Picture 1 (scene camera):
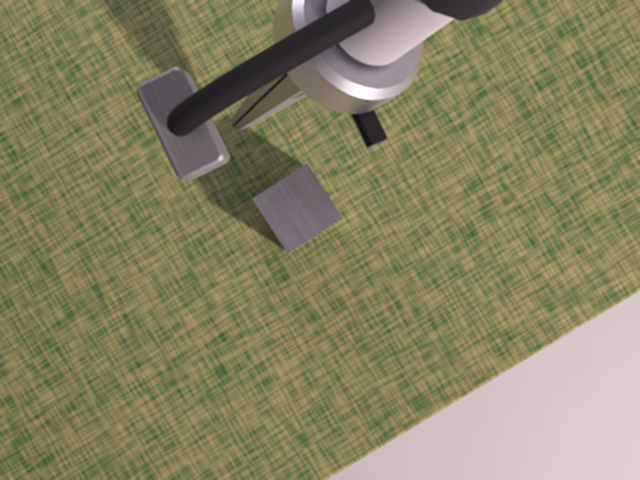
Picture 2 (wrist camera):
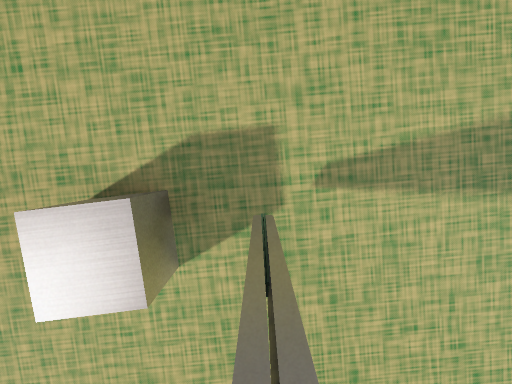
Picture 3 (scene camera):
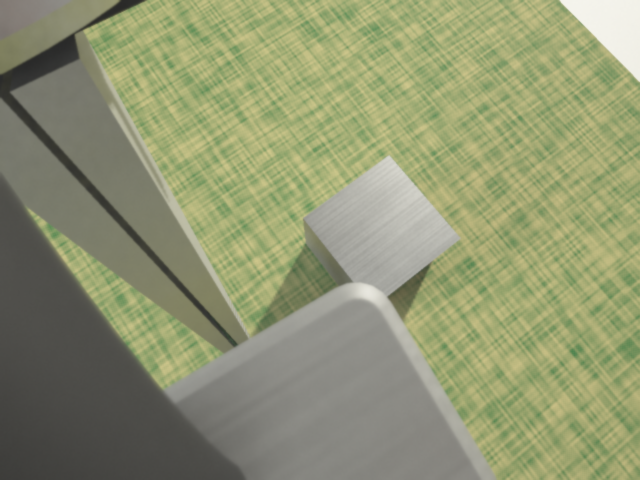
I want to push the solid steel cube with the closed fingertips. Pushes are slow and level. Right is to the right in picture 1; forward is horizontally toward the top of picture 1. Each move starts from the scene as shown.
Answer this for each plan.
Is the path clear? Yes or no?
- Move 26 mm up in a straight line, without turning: Yes
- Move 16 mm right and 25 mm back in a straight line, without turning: Yes
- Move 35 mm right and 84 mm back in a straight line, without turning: No
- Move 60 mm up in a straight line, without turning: Yes
